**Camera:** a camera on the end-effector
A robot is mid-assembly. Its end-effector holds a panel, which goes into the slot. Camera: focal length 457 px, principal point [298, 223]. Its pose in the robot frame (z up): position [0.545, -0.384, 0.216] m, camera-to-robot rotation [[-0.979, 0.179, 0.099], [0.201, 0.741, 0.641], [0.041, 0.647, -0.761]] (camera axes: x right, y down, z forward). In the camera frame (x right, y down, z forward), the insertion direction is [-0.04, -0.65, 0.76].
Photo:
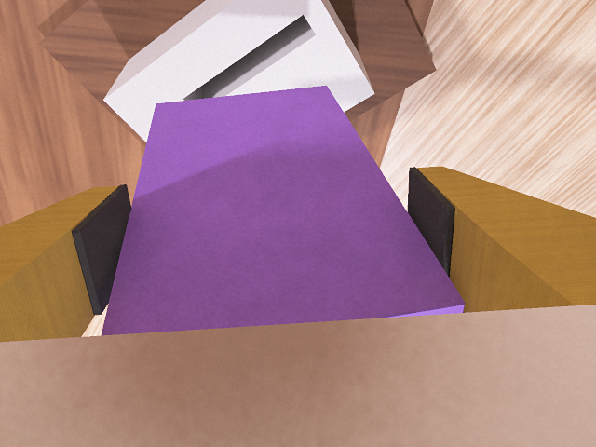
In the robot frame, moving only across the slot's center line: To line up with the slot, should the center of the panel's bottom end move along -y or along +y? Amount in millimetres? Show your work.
Move right ≈ -0.5 mm, along [-0.93, 0.37, 0.00]
Move to the far side ≈ 0.4 mm, along [0.37, 0.93, 0.00]
y: -0.5 × 0.37 + 0.4 × 0.93 = 0.2 mm
=> 0.2 mm +y

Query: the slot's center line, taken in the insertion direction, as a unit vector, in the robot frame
[0.00, 0.00, -1.00]

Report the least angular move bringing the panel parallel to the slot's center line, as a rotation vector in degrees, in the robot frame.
[-3, 8, 0]

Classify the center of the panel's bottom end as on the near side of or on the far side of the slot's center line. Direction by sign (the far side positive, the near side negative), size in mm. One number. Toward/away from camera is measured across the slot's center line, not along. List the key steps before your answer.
Leading end at [244, 104], slot at [246, 68]
Gap along the axis ≈ 31.0 mm
Pushed straight in, it lands at [248, 67]
Its miss has a component of 1.1 px to the near side
Scale that way ≈ 2.62 px/mm
Offset = 1.1 / 2.62 = 0.4 mm
=> -0.4

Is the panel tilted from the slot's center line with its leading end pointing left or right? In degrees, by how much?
6° left

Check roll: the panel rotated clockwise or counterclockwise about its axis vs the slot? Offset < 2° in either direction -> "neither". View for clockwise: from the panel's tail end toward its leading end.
clockwise

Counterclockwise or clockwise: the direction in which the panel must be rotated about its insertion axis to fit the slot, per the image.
counterclockwise

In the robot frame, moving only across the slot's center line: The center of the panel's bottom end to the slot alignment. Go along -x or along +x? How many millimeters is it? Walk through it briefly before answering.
Move right ≈ -0.5 mm, along [-0.93, 0.37, 0.00]
Move to the far side ≈ 0.4 mm, along [0.37, 0.93, 0.00]
x: -0.5 × -0.93 + 0.4 × 0.37 = 0.6 mm
=> 0.6 mm +x

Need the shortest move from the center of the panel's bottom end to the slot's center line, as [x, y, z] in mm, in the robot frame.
[0.6, 0.2, 0.0]

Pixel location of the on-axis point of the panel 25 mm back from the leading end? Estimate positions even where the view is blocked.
[250, 137]

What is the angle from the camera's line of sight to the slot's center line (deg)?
22

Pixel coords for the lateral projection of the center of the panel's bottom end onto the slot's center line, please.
[242, 105]

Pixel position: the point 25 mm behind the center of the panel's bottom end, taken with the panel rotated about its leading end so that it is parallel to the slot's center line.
[239, 144]
